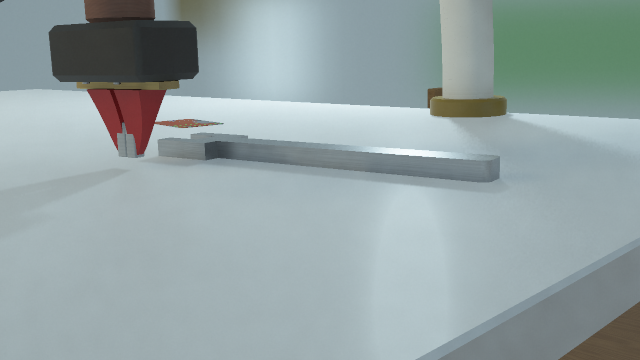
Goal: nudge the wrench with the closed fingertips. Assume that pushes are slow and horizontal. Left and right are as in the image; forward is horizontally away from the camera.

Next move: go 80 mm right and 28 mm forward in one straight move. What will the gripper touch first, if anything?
The wrench
